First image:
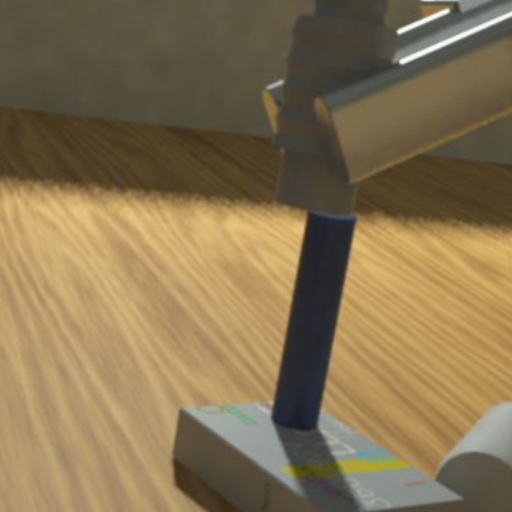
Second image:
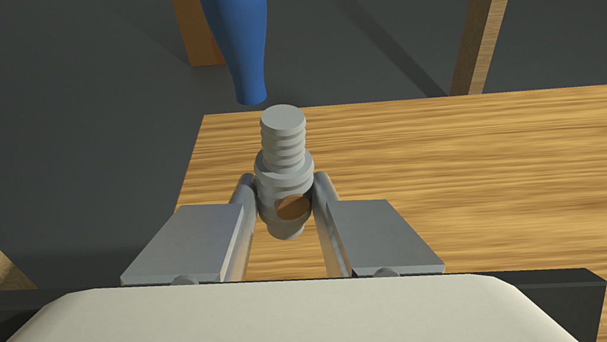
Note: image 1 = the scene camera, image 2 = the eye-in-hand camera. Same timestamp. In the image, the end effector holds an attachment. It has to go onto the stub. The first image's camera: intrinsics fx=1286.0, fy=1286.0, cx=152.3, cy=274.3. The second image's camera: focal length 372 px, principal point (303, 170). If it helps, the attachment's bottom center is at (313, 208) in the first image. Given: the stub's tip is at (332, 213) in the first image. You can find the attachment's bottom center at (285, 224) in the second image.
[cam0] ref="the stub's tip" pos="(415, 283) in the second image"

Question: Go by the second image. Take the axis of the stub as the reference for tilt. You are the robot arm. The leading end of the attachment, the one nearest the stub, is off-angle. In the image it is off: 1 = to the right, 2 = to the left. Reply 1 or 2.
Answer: 2
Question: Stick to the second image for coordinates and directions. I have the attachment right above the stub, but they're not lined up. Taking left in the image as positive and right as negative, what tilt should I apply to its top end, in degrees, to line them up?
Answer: 5°
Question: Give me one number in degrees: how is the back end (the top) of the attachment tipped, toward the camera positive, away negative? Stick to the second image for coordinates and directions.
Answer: +2°
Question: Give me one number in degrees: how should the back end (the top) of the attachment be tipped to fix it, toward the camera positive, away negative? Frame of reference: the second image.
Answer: -2°
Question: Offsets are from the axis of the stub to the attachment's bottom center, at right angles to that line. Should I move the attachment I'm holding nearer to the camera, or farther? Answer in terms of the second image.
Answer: I should move it nearer.
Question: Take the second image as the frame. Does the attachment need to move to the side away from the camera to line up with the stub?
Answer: No
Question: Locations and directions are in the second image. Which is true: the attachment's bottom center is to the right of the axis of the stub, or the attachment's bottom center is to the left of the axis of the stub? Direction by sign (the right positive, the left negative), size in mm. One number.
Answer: -55
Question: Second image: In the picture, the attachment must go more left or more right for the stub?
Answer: More right
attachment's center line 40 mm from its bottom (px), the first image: (348, 18)
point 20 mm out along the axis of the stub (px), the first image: (346, 136)
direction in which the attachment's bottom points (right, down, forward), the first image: [-0.16, 0.97, 0.16]
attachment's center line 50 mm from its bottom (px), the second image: (283, 136)
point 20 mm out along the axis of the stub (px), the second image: (422, 254)
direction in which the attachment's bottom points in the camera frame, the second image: [-0.02, 0.72, 0.69]
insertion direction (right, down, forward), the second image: [0.07, 0.75, 0.66]
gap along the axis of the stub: 11 mm
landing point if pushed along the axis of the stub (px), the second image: (287, 240)
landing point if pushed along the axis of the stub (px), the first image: (303, 258)
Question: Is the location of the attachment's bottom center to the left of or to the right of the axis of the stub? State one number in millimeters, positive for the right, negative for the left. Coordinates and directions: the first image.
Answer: -5
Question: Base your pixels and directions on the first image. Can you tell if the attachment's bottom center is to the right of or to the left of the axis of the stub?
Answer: left
